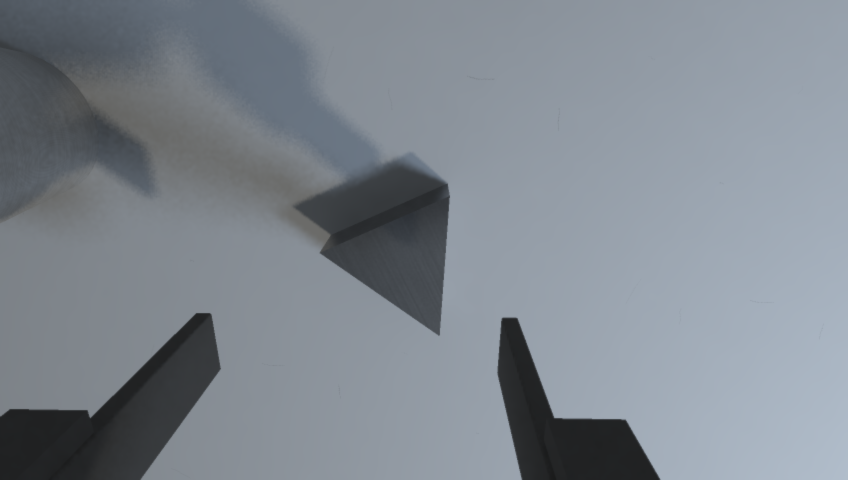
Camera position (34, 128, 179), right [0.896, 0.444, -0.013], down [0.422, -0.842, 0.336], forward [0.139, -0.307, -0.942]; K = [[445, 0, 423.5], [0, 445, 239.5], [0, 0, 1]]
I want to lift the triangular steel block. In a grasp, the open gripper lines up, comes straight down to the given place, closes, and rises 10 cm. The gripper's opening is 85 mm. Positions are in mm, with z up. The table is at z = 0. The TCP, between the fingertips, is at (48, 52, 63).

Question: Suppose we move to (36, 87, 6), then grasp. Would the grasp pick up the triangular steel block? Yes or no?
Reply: No
